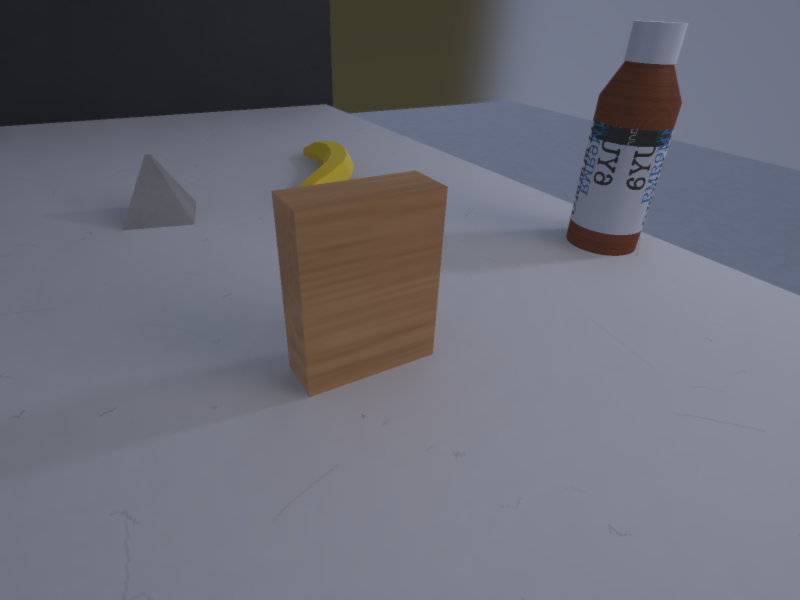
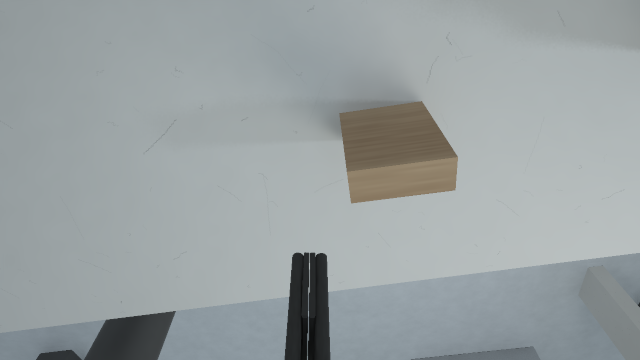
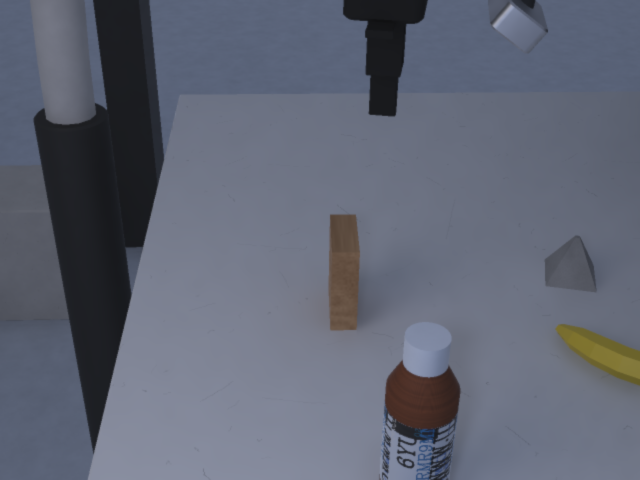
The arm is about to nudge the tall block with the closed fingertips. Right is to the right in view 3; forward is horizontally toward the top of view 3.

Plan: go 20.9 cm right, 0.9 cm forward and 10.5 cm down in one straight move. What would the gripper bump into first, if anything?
Nothing
